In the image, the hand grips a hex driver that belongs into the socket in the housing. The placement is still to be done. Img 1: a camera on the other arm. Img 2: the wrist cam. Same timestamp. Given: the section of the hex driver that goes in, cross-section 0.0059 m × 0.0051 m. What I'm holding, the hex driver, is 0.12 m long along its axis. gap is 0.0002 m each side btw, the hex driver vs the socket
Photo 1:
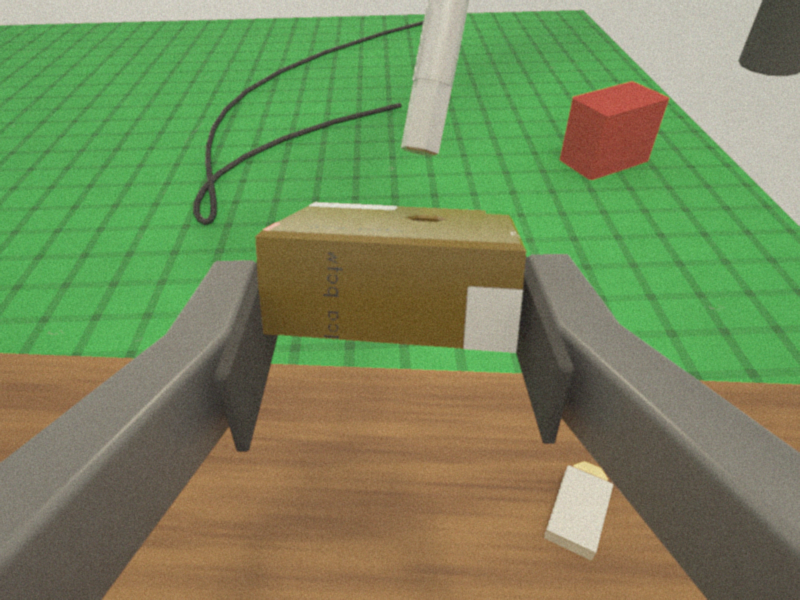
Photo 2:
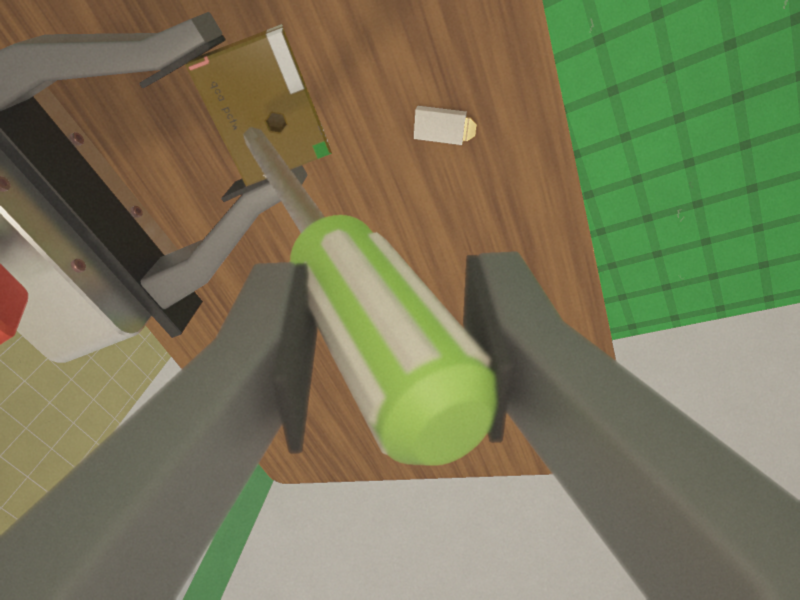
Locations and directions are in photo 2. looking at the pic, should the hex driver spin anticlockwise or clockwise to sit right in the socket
anticlockwise

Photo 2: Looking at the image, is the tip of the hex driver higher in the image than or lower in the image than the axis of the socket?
lower

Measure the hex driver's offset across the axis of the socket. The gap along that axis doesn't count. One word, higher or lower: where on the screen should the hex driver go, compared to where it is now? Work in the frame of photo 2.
higher

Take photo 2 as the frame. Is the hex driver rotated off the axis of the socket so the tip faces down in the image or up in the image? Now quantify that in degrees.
up, 4°

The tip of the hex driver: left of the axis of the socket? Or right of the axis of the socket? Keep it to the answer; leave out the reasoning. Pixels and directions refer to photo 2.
left

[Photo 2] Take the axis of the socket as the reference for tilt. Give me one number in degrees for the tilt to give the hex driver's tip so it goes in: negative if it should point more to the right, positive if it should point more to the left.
-13°

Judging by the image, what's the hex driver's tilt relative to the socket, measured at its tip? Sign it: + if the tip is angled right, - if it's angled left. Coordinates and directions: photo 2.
-13°
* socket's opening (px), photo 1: [426, 218]
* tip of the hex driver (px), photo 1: [419, 152]
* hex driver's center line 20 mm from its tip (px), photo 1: [445, 14]
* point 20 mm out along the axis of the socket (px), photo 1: [431, 92]
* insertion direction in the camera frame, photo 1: [-0.03, 0.95, 0.32]
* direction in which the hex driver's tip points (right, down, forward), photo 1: [-0.19, 0.97, 0.15]
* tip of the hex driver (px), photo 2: [253, 136]
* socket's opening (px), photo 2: [276, 123]
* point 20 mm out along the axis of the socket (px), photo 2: [276, 139]
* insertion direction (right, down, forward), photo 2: [-0.20, -0.50, 0.84]
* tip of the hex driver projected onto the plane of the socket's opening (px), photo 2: [254, 127]
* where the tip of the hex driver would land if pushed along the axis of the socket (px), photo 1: [416, 225]

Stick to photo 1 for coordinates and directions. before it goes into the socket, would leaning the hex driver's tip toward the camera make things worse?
yes

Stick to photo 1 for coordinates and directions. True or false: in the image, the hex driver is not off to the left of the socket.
False

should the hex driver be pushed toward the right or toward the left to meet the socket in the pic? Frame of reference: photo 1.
toward the right

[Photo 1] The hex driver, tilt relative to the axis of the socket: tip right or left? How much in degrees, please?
left, 9°

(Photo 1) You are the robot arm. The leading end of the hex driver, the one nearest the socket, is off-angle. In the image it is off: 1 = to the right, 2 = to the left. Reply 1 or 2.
2
